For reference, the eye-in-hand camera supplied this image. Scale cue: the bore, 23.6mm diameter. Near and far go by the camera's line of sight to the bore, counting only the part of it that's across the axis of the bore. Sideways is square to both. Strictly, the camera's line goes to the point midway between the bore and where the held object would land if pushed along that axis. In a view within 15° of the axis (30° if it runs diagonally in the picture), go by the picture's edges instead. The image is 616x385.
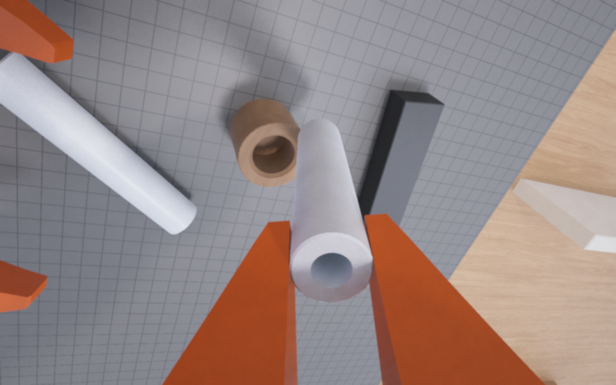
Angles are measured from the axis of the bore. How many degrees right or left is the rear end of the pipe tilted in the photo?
10° left.

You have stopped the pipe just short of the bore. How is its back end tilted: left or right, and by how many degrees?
Left, 10°

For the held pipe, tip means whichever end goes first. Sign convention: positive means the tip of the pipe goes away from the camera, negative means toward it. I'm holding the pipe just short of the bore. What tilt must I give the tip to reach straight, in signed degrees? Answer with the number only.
-16

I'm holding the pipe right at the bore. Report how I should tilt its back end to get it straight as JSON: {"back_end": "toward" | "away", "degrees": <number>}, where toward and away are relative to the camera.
{"back_end": "away", "degrees": 16}

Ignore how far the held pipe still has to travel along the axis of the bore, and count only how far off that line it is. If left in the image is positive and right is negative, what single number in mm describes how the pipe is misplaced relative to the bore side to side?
-26 mm
